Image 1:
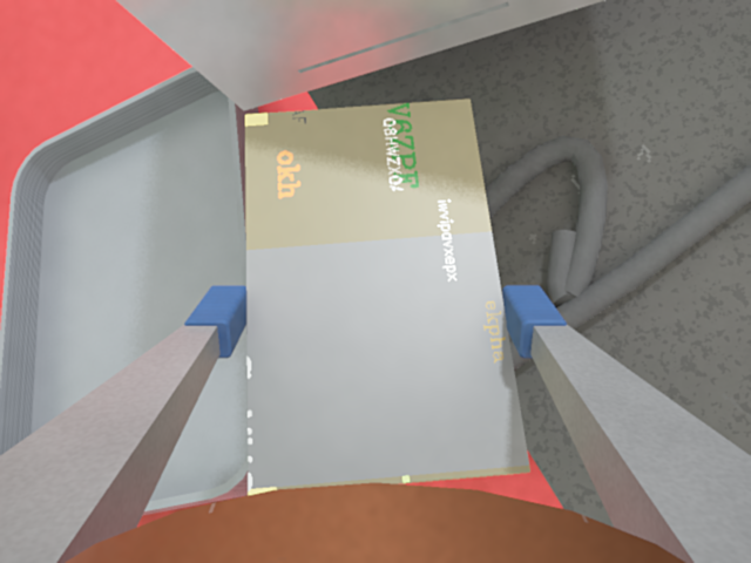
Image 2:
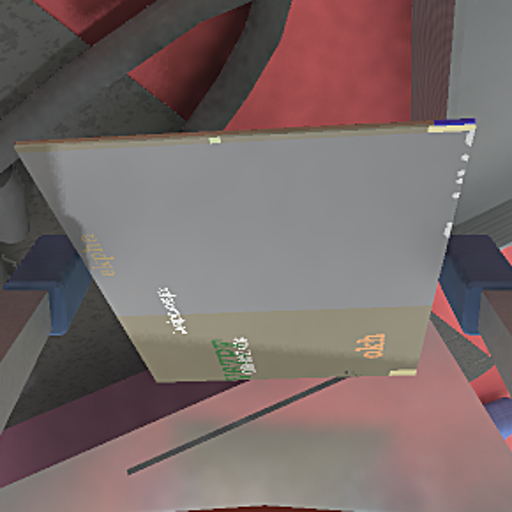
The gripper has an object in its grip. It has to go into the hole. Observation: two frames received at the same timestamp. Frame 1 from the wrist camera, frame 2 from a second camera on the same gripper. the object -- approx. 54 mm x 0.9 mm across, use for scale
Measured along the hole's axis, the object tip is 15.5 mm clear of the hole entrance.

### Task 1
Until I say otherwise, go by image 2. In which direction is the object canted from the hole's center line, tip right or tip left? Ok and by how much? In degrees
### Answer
right, 4°
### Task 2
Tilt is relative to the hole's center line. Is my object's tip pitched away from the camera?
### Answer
Yes.
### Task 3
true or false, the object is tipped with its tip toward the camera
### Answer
false
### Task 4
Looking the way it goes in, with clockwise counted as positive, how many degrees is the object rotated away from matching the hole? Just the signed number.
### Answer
+24
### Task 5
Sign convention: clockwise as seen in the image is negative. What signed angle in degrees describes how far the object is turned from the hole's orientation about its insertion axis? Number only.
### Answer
-24
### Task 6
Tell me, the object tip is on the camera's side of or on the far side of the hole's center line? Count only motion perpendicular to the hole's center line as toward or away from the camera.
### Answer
far side
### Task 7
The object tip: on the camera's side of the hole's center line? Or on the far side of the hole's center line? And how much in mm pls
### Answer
far side, 3.9 mm
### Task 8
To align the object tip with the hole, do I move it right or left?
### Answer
left
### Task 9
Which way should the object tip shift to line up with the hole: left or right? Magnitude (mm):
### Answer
left, 9.6 mm
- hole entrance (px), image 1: (395, 40)
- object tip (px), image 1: (358, 107)
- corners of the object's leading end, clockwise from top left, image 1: (250, 113), (464, 98), (463, 101), (251, 115)
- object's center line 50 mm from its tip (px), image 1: (375, 305)
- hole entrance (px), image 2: (242, 421)
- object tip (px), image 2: (284, 376)
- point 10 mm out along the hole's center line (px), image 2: (240, 406)
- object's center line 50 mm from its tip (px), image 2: (265, 270)
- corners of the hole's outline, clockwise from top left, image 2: (130, 468), (346, 372), (349, 377), (132, 473)
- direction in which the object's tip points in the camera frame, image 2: [0.08, 0.49, 0.87]
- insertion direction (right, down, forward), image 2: [0.02, 0.52, 0.85]
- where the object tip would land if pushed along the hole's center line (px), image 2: (284, 401)
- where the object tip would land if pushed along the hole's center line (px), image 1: (357, 53)
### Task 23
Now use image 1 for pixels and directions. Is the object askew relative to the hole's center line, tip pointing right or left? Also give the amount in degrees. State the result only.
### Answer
left, 4°
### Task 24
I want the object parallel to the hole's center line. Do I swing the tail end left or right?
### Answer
left
